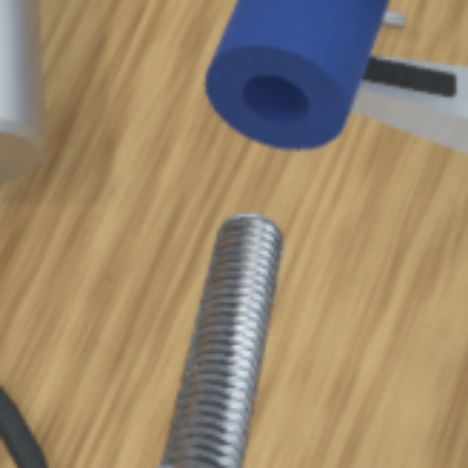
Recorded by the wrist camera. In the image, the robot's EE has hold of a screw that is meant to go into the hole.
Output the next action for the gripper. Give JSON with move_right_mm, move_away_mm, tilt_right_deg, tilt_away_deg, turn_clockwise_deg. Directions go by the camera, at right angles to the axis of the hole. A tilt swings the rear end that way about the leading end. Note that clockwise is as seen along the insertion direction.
{"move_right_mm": -4.0, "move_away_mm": 4.3, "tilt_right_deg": -5, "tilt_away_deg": 17, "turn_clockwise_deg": 0}
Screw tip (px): (250, 238)
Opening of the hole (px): (275, 100)
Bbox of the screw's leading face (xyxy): [217, 211, 284, 264]
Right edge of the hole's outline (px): (307, 112)
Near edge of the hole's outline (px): (283, 78)
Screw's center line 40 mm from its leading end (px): (206, 443)
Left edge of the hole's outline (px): (242, 87)
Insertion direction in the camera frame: [0.32, -0.81, 0.48]
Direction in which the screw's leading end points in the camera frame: [0.17, -0.68, 0.72]
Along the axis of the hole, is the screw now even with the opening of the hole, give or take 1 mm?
No
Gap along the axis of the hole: 28.6 mm
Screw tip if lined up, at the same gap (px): (218, 243)
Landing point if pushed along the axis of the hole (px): (306, 92)
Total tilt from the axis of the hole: 17.7°
